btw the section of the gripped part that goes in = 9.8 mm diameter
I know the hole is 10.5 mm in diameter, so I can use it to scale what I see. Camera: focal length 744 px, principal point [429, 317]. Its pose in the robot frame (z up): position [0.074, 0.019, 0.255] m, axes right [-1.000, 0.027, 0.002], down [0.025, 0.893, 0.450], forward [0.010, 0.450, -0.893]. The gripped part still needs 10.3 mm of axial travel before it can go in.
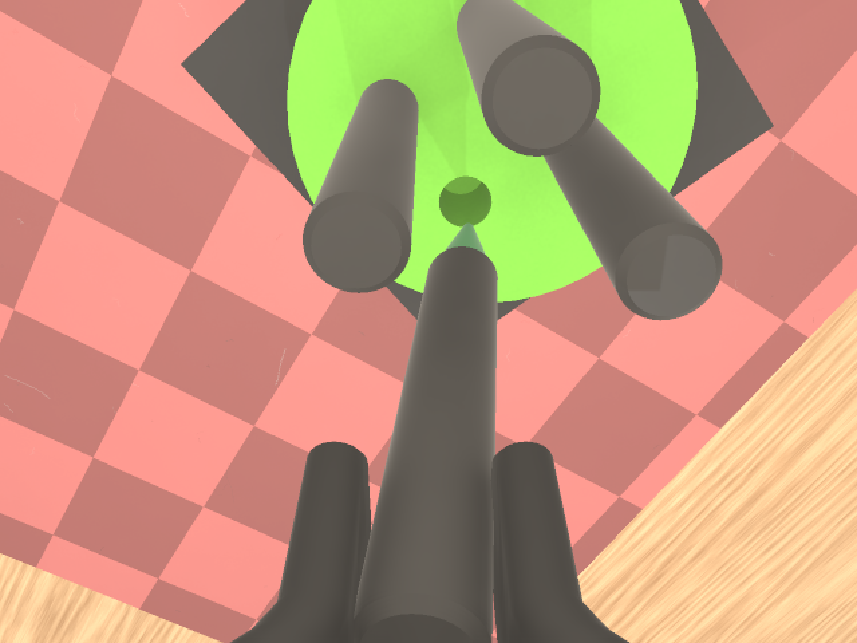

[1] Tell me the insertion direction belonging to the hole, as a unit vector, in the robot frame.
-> [0.00, 0.00, -1.00]

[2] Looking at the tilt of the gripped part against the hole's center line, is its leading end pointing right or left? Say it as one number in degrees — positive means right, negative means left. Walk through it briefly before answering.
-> Leading end at [468, 227]
50 mm back along its center line: [452, 366]
If it were straight, that would be at [487, 362]
The difference has a component of 35.4 px left
At about 7.85 px/mm, that's 35.4 / 7.85 = 4.5 mm
Its tail end leans asin(4.5 / 50) = 5° that way, so its leading end points right
Answer: 5

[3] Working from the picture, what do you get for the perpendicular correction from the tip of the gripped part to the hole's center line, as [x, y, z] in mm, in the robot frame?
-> [0.1, -1.7, 0.0]

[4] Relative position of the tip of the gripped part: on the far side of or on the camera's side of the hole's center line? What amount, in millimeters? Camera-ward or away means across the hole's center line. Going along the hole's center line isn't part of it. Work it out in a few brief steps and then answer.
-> Leading end at [468, 227], hole at [465, 202]
Gap along the axis ≈ 10.3 mm
Pushed straight in, it lands at [465, 210]
Its miss has a component of 8.1 px away from the camera
Scale that way ≈ 4.81 px/mm
Offset = 8.1 / 4.81 = 1.7 mm
Answer: 1.7 mm to the far side

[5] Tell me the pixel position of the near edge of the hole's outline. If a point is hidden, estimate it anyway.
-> [461, 176]

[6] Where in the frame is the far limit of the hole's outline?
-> [468, 226]

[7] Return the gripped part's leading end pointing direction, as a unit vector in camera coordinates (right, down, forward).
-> [0.09, -0.46, 0.88]

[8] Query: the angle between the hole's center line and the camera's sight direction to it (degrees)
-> 18

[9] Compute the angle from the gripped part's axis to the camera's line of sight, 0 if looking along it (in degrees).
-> 21
